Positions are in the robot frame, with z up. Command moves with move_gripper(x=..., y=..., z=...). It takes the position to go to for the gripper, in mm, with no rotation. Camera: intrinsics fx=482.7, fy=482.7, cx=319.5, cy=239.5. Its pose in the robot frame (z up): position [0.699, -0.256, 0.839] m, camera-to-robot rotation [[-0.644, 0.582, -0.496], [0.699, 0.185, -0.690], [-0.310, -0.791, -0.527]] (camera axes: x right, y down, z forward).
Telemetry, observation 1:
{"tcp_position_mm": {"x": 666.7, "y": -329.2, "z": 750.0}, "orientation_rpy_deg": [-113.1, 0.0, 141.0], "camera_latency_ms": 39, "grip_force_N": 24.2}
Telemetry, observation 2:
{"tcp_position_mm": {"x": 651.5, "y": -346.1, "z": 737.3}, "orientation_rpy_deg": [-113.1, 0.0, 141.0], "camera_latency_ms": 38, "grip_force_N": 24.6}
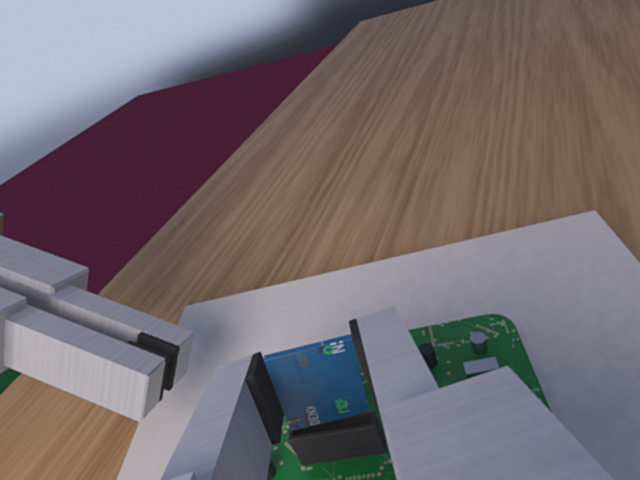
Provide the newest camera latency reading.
38 ms
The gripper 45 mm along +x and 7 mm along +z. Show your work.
Now at {"x": 651.5, "y": -346.1, "z": 737.3}
Move by {"x": 45.0, "y": 0.0, "z": 7.0}
x: 651.5 + 45.0 = 696.5
y: -346.1 + 0.0 = -346.1
z: 737.3 + 7.0 = 744.3
So: move_gripper(x=696.5, y=-346.1, z=744.3)
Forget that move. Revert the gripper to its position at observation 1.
move_gripper(x=666.7, y=-329.2, z=750.0)
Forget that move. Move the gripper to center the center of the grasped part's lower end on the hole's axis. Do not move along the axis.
move_gripper(x=651.9, y=-346.3, z=737.3)
